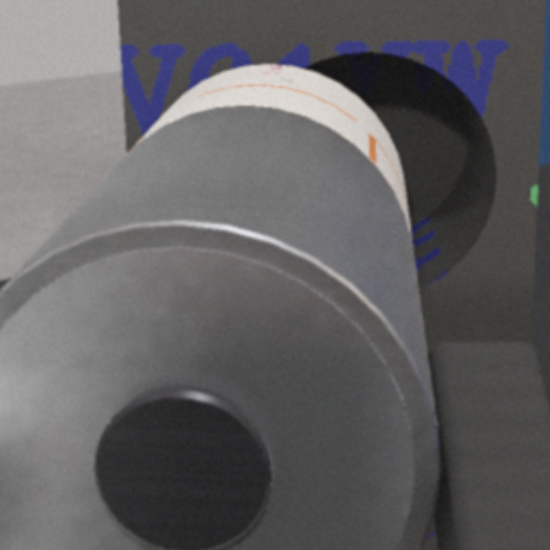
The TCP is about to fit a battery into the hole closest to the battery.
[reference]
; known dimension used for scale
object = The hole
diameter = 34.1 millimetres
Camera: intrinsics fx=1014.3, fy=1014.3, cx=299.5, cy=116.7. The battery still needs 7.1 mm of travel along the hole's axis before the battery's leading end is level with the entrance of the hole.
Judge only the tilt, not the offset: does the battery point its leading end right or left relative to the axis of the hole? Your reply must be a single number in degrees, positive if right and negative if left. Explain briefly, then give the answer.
Leading end at (270, 195)
50 mm back along its center line: (210, 385)
If it were straight, that would be at (248, 404)
The difference has a component of 36.6 px left
At about 13.18 px/mm, that's 36.6 / 13.18 = 2.8 mm
Its tail end leans asin(2.8 / 50) = 3° that way, so its leading end points right
Answer: 3
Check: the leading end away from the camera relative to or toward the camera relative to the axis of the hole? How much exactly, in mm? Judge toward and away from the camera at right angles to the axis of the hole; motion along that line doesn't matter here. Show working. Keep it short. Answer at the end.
Leading end at (270, 195), hole at (365, 180)
Gap along the axis ≈ 7.1 mm
Pushed straight in, it lands at (272, 178)
Its miss has a component of 5.5 px toward the camera
Scale that way ≈ 7.32 px/mm
Offset = 5.5 / 7.32 = 0.8 mm
Answer: toward, 0.8 mm
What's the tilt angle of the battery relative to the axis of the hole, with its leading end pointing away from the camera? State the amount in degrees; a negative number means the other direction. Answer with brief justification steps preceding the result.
Leading end at (270, 195)
50 mm back along its center line: (210, 385)
If it were straight, that would be at (248, 404)
The difference has a component of 19.8 px toward the camera
At about 11.95 px/mm, that's 19.8 / 11.95 = 1.7 mm
Its tail end leans asin(1.7 / 50) = 2° that way, so its leading end points away from the camera
Answer: 2
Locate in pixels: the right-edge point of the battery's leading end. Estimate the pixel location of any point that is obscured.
(404, 192)
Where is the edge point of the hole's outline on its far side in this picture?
(369, 301)
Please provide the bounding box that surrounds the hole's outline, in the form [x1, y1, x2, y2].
[236, 52, 495, 300]
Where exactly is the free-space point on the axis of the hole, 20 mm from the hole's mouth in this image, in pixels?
(376, 234)
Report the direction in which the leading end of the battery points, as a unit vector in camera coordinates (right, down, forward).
[0.06, -0.21, 0.98]
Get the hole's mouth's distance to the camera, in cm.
13.3 cm
